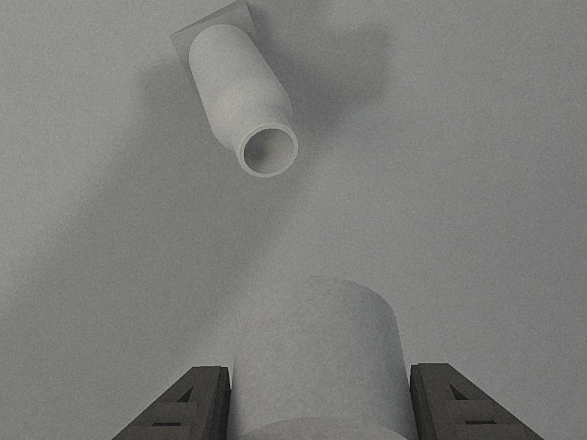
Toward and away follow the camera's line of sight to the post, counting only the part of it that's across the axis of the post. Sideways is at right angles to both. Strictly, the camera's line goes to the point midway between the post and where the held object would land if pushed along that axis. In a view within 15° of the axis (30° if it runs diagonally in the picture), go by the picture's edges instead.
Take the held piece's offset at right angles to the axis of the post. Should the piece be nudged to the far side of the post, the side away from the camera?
Yes

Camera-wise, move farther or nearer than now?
Farther

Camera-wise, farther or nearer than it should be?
Nearer

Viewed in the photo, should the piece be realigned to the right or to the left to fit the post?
Right

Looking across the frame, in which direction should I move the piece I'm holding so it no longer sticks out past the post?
To the right.

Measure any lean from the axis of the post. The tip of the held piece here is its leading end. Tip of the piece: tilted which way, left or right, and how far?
17° to the right

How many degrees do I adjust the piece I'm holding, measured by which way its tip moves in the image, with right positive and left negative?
-17°

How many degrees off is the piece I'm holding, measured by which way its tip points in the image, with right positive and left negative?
17°
